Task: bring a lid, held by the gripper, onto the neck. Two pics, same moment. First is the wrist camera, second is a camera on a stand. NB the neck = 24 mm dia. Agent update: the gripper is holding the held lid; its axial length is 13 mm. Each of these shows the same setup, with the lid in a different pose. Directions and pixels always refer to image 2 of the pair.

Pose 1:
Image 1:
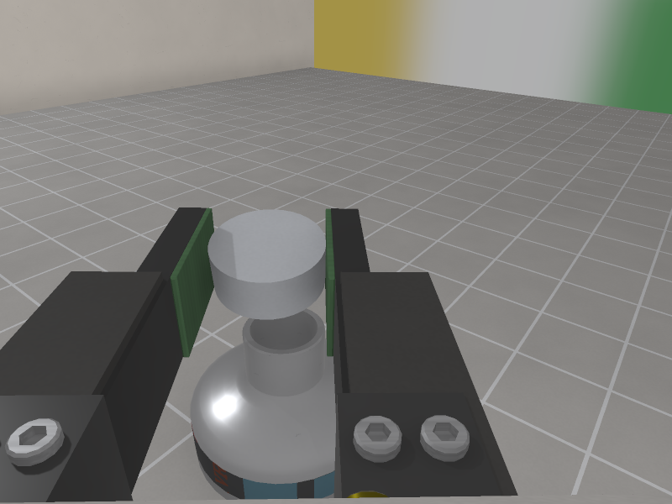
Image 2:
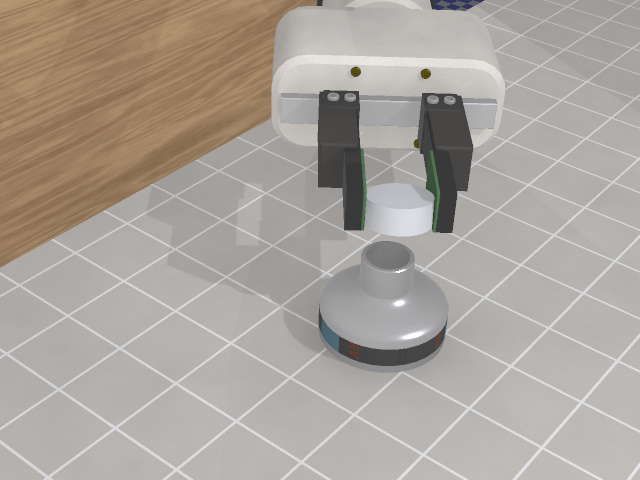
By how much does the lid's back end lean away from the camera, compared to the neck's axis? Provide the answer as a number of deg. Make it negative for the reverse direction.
11

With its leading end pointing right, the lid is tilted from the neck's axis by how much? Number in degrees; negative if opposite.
1

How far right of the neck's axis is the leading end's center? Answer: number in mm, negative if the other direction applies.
2.9
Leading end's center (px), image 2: [397, 223]
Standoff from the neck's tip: 17.1 mm

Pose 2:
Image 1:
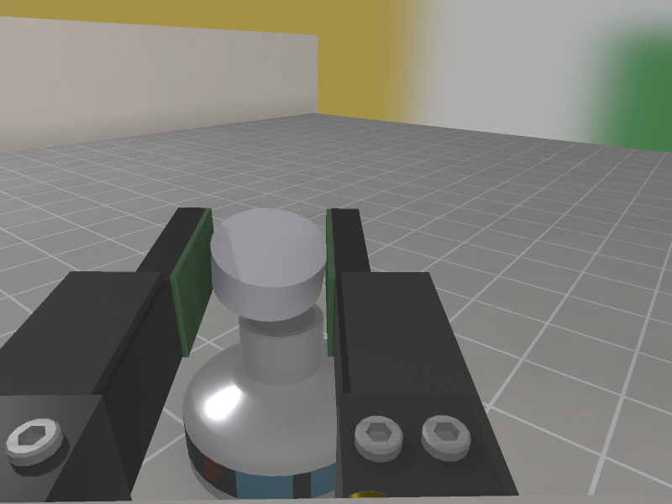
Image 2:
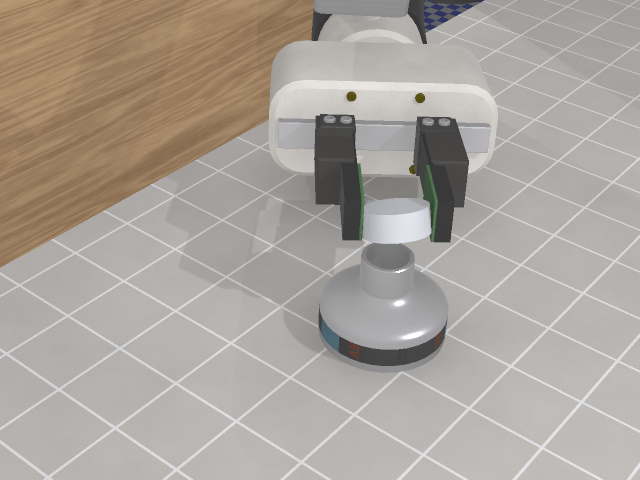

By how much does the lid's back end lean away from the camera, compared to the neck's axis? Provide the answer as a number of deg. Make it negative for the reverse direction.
19

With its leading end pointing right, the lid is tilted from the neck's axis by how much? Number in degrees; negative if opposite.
9

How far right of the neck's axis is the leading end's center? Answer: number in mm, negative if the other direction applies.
3.2
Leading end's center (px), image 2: [397, 234]
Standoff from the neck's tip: 11.3 mm
